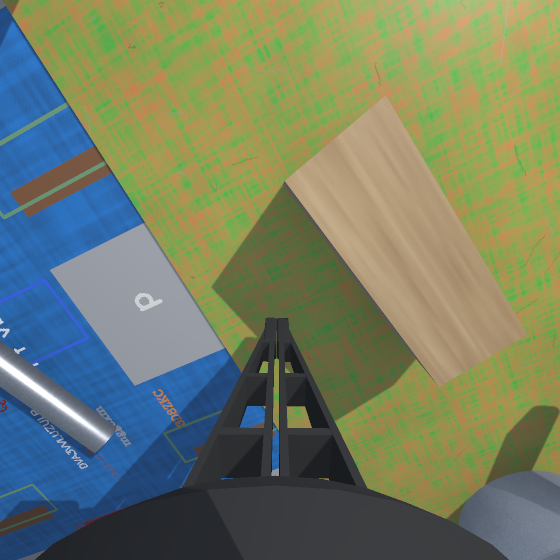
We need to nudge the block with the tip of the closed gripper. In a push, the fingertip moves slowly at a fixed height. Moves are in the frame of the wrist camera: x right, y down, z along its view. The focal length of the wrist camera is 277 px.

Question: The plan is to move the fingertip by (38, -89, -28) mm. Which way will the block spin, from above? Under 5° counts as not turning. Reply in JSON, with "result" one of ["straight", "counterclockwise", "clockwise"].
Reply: {"result": "clockwise"}

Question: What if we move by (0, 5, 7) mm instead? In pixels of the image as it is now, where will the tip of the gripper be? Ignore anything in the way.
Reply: (277, 332)

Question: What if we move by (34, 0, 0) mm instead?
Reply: (335, 326)
